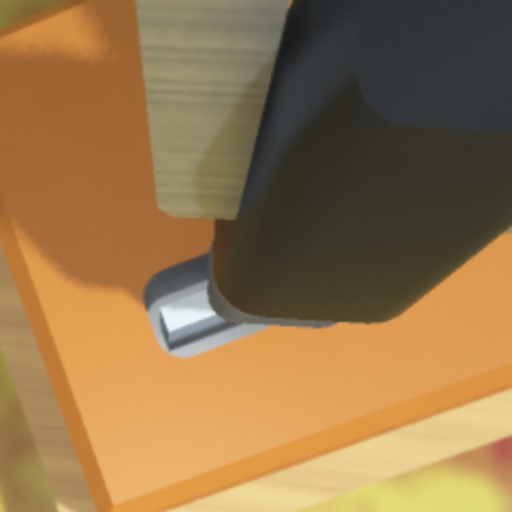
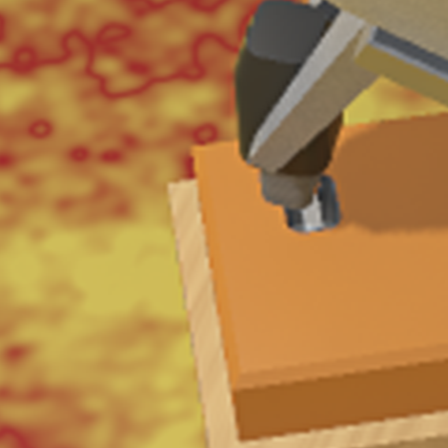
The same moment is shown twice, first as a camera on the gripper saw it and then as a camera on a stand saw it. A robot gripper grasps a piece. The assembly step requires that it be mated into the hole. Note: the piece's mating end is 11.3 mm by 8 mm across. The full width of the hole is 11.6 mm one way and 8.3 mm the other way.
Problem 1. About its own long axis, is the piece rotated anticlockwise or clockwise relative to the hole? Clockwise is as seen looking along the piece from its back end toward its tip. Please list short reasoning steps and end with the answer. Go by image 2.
Across its tip, its midline runs from (267, 171) to (320, 182)
Matched to the hole, that would run from (266, 180) to (320, 173)
So it's rolled about 23° clockwise
=> Clockwise
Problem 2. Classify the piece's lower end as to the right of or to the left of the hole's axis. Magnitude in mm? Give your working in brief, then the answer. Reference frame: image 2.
Tip at (293, 176), hole at (310, 202)
Gap along the axis ≈ 11.2 mm
Pushed straight in, it lands at (298, 226)
Its miss has a component of 14.3 px to the left
Scale that way ≈ 6.74 px/mm
Offset = 14.3 / 6.74 = 2.1 mm
=> Left, 2.1 mm
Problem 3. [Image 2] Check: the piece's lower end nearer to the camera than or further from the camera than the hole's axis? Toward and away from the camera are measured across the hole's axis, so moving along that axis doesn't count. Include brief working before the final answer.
Image 2: tip at (293, 176), hole at (310, 202)
Image 1: tip at (278, 277), hole at (212, 299)
Let g be the gap along the axis, d the offset away from image 2's camera, and s the offset to the right in image 2
s ≈ -2.1 mm
In image 2 it looks 4.1 mm out along the axis: 0.66 g + 0.75 d = 4.1
In image 1 it looks 4.9 mm across the axis (right is positive): -0.9 d - 0.43 s = 4.9
Solving: g = 11.3 mm, d = -4.4 mm
=> Nearer
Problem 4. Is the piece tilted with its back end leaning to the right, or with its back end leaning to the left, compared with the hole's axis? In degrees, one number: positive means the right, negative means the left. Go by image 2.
1
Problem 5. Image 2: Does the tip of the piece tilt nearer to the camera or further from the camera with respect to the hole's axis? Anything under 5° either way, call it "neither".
Further
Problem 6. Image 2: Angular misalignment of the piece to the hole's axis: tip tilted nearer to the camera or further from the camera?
Further
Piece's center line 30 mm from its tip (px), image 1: (412, 103)
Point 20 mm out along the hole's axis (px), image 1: (221, 238)
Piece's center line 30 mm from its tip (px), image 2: (287, 61)
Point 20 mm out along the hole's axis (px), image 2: (302, 113)
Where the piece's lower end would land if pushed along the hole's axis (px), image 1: (267, 307)
